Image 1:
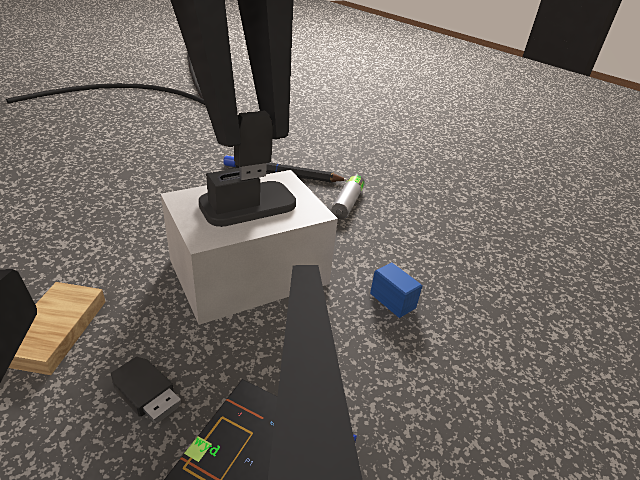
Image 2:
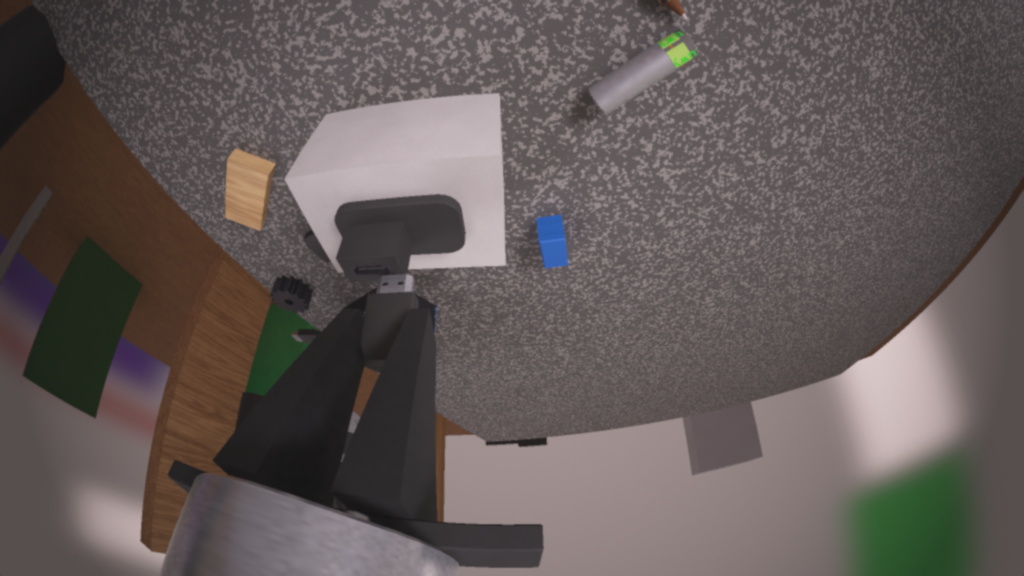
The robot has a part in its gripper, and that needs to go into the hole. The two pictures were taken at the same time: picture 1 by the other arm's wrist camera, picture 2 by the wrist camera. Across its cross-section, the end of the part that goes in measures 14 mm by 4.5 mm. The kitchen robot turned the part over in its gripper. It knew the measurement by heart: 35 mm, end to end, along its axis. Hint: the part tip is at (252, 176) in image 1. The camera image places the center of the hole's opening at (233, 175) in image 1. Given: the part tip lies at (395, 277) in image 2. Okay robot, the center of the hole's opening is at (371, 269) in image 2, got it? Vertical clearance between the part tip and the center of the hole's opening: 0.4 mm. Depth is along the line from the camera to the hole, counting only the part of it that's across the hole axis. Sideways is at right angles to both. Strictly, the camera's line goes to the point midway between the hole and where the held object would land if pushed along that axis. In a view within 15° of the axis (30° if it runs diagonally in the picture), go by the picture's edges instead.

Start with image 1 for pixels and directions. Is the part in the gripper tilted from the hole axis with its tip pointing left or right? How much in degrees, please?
2° left
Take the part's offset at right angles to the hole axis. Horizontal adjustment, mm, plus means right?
-10 mm
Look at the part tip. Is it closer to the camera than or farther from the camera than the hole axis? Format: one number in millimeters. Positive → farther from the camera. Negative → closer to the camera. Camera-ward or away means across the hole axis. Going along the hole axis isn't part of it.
-2
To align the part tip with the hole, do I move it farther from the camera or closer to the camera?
Farther
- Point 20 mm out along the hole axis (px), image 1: (231, 141)
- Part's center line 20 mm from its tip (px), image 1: (253, 142)
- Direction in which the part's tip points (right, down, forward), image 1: [-0.12, 0.79, 0.60]
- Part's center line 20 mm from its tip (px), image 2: (389, 323)
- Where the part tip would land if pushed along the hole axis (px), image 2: (396, 276)
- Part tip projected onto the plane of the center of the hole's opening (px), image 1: (252, 177)
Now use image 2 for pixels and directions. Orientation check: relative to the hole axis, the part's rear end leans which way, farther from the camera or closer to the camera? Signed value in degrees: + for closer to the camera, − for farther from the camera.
-1
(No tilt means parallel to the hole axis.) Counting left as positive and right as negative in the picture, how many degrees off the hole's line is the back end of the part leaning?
-2°
